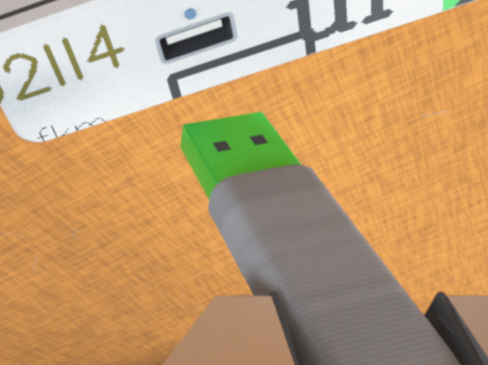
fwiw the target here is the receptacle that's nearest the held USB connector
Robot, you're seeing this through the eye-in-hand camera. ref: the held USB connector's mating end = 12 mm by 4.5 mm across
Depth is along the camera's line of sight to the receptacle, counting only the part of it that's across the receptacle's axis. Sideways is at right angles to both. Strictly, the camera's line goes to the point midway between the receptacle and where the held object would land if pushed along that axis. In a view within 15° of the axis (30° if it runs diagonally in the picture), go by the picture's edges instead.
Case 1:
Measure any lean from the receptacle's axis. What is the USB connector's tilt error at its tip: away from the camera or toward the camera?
The tip is off by 4° toward the camera.
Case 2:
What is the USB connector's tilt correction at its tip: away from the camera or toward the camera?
The tip needs 4° away from the camera.
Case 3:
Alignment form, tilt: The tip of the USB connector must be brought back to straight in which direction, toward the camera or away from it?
The tip must be brought back 4° away from the camera.
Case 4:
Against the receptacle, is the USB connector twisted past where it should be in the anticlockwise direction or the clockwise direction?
clockwise
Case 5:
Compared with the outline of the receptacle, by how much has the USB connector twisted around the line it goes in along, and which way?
Clockwise, 18°.
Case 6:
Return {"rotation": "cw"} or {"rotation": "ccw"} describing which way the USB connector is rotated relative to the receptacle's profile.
{"rotation": "cw"}
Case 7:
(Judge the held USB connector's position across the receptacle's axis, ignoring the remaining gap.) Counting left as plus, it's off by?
2.5 mm
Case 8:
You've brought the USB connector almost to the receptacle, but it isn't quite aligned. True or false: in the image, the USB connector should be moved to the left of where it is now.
False
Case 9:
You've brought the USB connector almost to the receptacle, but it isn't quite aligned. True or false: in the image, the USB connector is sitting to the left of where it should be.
True
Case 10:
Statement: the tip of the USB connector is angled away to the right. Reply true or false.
false
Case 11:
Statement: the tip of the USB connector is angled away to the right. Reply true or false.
false
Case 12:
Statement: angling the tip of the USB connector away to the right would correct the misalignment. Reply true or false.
true
